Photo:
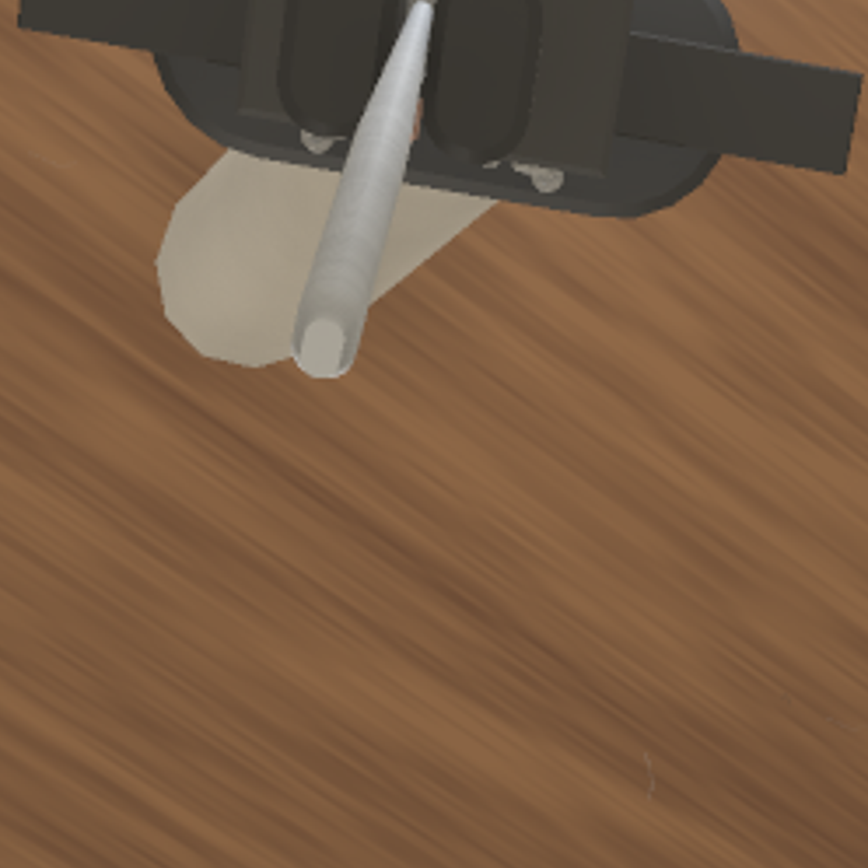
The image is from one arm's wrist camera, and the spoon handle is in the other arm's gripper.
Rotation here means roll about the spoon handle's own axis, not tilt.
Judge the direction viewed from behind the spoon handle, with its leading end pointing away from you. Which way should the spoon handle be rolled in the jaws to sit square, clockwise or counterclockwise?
Clockwise

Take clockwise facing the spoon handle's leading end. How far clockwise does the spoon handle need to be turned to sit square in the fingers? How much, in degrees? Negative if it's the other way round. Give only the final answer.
-5

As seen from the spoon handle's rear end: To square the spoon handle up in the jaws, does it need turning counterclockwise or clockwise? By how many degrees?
5° clockwise
